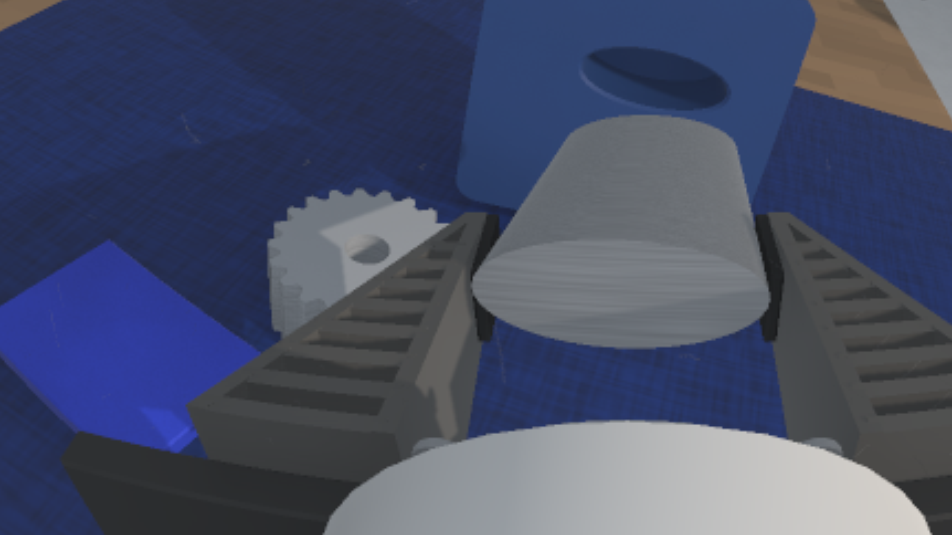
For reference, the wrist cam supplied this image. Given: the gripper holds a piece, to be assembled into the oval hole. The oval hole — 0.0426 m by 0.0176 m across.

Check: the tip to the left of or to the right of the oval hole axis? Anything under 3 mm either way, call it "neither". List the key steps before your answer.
Tip at (650, 148), oval hole at (655, 81)
Gap along the axis ≈ 40.2 mm
Pushed straight in, it lands at (649, 74)
Its miss has a component of 5.9 px to the left
Scale that way ≈ 3.53 px/mm
Offset = 5.9 / 3.53 = 1.7 mm
So: neither
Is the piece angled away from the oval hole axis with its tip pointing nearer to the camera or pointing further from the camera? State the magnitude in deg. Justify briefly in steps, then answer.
Tip at (650, 148)
50 mm back along its center line: (636, 213)
If it were straight, that would be at (652, 286)
The difference has a component of 64.9 px nearer to the camera
At about 4.23 px/mm, that's 64.9 / 4.23 = 15.3 mm
Its rear end leans asin(15.3 / 50) = 18° that way, so its tip points further from the camera
So: 18° further
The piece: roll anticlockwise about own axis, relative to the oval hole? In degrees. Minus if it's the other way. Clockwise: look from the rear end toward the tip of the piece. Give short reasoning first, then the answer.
Across its tip, its midline runs from (567, 145) to (734, 150)
Matched to the oval hole, that would run from (569, 127) to (731, 168)
So it's rolled about 13° anticlockwise
So: +13
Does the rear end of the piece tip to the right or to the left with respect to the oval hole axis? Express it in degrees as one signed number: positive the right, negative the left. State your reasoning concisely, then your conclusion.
Tip at (650, 148)
50 mm back along its center line: (636, 213)
If it were straight, that would be at (652, 286)
The difference has a component of 13.8 px to the left
At about 5.46 px/mm, that's 13.8 / 5.46 = 2.5 mm
Its rear end leans asin(2.5 / 50) = 3° that way, so its tip points to the right
So: -3
